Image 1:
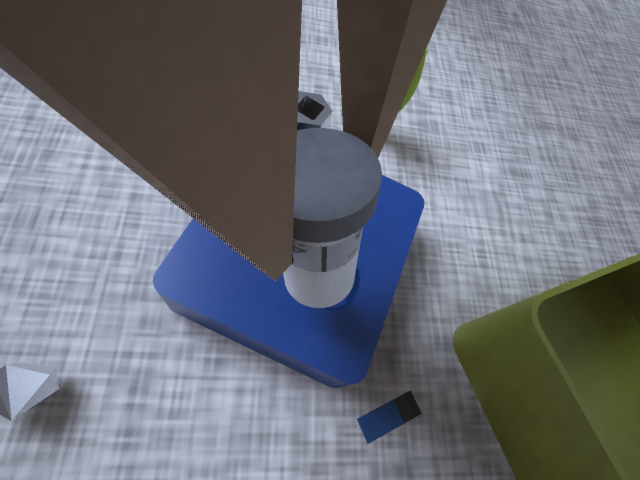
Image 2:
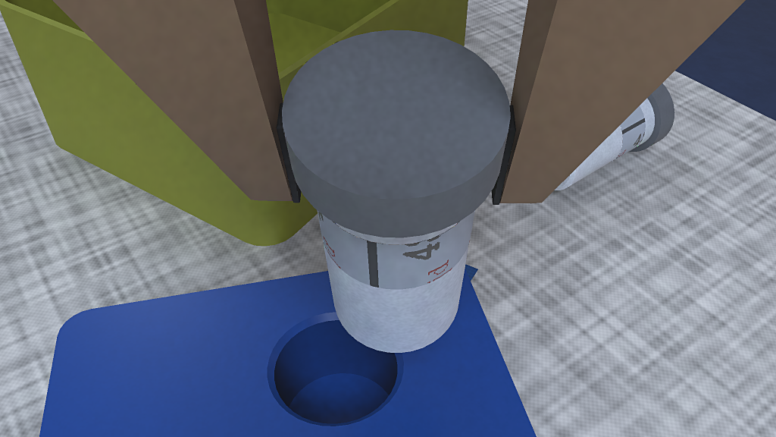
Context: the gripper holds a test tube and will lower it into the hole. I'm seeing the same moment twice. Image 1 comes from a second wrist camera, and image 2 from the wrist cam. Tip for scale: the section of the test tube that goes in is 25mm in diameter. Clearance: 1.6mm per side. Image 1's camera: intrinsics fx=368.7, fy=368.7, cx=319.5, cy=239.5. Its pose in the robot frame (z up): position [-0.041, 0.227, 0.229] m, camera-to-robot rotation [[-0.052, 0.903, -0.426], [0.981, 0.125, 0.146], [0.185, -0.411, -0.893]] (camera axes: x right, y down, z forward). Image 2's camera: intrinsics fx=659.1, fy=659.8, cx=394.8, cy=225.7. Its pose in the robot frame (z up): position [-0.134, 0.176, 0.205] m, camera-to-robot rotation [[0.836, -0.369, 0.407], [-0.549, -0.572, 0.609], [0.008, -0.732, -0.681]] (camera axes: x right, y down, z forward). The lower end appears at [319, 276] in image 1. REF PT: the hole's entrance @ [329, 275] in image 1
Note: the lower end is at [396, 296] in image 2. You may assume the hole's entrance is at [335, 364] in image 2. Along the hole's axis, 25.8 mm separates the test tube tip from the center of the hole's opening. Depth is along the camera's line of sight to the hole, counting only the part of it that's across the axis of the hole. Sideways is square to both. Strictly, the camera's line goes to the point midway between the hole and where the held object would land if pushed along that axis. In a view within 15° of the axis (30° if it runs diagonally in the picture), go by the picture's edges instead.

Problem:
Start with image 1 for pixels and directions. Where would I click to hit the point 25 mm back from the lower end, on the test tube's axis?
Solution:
[318, 238]
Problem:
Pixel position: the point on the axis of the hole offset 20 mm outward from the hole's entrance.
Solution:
[340, 258]
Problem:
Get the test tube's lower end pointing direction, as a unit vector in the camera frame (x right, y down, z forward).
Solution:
[0.00, 0.55, 0.84]
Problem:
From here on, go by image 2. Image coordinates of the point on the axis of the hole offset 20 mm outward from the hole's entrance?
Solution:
[330, 308]
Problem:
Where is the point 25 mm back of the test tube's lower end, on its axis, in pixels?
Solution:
[396, 227]
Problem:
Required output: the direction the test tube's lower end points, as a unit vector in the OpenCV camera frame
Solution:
[0.00, 0.55, 0.84]
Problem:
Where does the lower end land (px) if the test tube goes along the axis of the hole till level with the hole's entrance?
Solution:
[395, 371]
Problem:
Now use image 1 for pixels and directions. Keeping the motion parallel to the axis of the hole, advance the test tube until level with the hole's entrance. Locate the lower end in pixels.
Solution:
[308, 296]
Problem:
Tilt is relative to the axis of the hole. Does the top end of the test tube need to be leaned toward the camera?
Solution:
Yes
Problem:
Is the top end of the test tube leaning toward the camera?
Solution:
No
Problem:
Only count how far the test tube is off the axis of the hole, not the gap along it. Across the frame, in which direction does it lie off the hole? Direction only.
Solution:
left
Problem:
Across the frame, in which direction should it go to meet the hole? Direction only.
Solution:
right
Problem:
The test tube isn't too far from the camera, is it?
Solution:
No, it isn't.
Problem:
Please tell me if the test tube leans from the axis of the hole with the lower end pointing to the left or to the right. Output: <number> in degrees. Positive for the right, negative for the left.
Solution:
14
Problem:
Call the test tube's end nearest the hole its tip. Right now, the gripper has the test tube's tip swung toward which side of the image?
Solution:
Right
